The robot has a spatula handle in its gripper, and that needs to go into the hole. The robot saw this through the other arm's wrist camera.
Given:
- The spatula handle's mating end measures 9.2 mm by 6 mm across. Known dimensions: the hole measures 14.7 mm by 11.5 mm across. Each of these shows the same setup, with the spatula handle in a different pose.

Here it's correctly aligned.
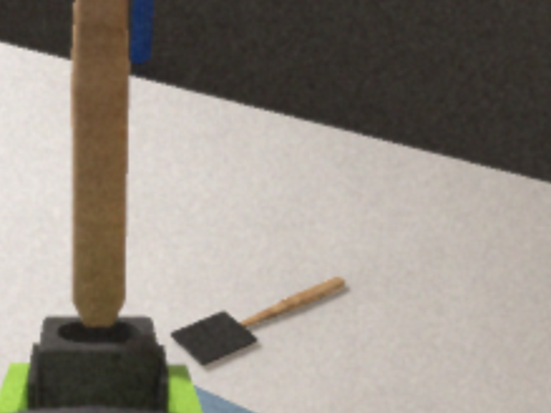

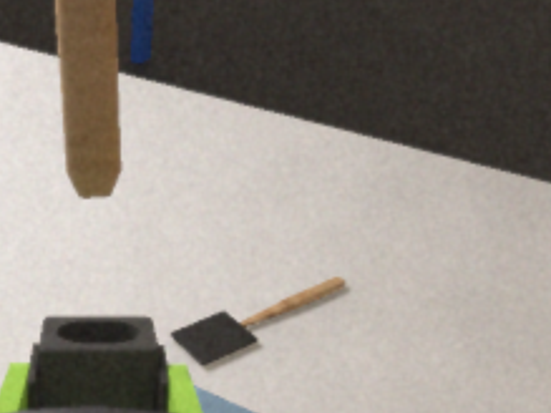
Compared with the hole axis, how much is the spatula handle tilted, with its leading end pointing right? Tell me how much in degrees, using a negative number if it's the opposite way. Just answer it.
3

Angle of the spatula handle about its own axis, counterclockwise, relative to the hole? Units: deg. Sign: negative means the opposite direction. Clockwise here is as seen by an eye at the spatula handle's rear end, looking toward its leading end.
3

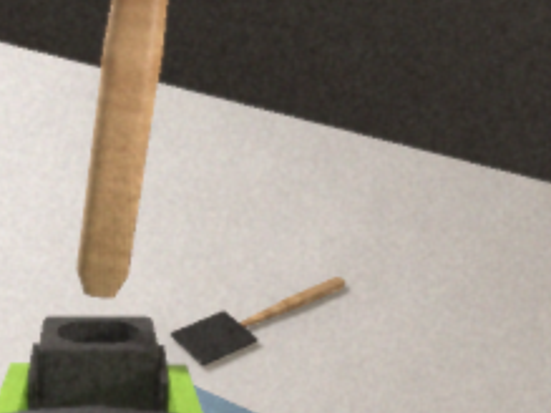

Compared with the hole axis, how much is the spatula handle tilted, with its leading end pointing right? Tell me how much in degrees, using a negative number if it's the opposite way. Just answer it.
-7

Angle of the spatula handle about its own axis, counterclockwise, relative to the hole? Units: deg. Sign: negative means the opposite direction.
-3

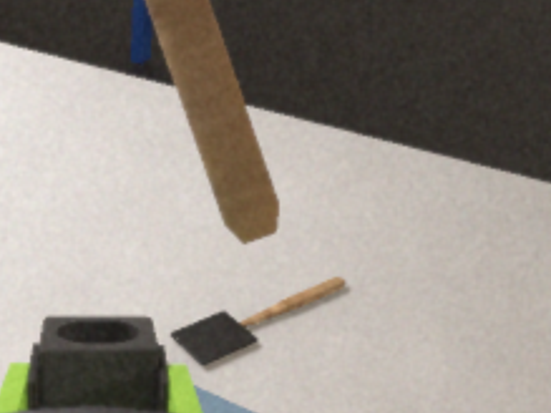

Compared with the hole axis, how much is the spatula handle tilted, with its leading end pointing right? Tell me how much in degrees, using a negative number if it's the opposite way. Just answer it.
22

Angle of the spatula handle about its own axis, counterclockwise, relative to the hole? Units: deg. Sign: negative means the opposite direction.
0

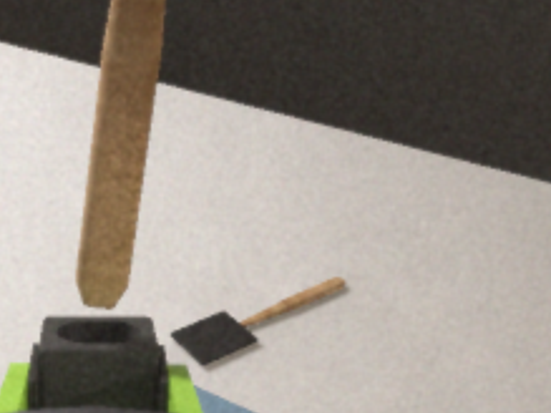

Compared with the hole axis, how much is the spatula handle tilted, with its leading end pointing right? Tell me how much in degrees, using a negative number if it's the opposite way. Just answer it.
-7

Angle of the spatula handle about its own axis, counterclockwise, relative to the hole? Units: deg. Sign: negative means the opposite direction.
-1

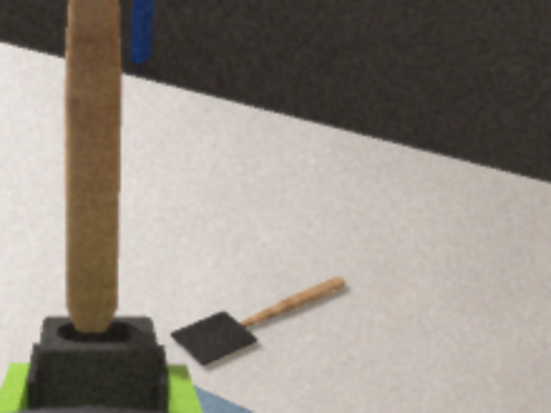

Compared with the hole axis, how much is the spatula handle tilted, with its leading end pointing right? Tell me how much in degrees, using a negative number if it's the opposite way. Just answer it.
0

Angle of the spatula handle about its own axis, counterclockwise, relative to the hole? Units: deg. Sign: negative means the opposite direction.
0

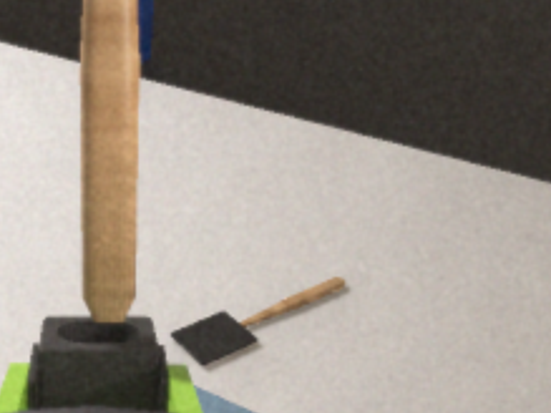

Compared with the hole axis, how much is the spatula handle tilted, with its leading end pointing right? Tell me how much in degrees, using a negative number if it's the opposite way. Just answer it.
0

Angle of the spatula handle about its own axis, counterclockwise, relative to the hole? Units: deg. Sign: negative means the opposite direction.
0

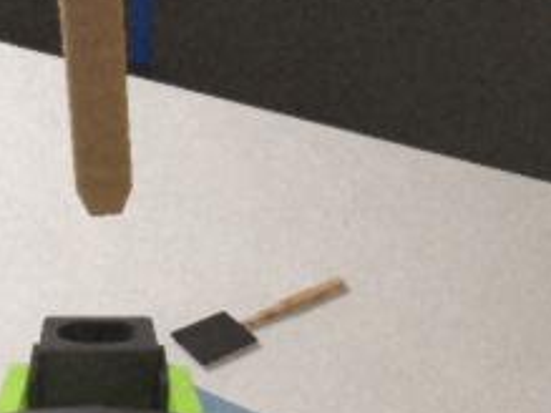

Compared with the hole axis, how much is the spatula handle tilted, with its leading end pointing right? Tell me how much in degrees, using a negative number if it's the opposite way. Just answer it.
5

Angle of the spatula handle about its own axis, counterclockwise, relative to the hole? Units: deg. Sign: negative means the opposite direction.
-1
